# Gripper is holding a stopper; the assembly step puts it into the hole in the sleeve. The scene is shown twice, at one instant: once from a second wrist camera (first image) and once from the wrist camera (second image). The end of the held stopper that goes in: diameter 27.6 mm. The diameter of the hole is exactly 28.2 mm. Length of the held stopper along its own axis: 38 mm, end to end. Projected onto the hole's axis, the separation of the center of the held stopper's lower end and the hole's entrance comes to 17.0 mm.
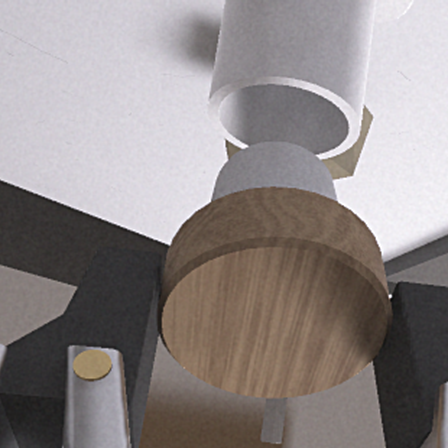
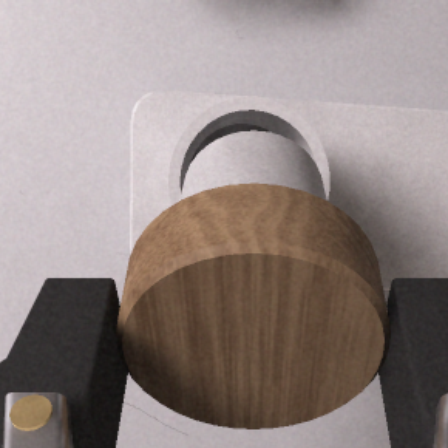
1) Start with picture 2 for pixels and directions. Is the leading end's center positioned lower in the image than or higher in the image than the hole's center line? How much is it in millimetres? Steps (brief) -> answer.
Leading end at [253, 195], hole at [249, 184]
Gap along the axis ≈ 17.0 mm
Pushed straight in, it lands at [248, 192]
Its miss has a component of 8.3 px toward the bottom of the picture
Scale that way ≈ 5.1 px/mm
Offset = 8.3 / 5.1 = 1.6 mm
=> Lower, 1.6 mm

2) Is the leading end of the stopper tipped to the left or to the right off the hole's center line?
Right

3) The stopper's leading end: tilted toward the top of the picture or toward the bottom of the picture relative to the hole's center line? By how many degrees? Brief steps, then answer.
Leading end at [253, 195]
30 mm back along its center line: [253, 314]
If it were straight, that would be at [265, 202]
The difference has a component of 115.7 px toward the bottom of the picture
At about 7.09 px/mm, that's 115.7 / 7.09 = 16.3 mm
Its back end leans asin(16.3 / 30) = 33° that way, so its leading end points toward the top of the picture
=> Up, 33°

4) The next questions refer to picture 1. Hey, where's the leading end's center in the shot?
[274, 196]

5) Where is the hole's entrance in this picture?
[283, 124]

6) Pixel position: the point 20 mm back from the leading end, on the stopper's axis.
[274, 260]

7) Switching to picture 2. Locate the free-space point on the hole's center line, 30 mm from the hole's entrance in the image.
[258, 187]

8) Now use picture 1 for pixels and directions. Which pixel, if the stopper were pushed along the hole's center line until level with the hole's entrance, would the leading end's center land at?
[285, 120]

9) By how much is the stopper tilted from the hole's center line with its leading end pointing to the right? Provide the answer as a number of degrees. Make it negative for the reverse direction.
-5

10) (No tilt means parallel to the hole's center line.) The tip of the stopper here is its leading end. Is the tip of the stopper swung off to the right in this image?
No.

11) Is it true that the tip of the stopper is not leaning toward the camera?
Yes

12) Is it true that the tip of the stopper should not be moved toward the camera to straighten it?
No

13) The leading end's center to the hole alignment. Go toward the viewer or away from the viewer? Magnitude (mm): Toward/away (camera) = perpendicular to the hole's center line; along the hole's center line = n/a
Away, 1.6 mm

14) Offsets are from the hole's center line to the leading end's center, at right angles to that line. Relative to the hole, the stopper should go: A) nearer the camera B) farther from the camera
B
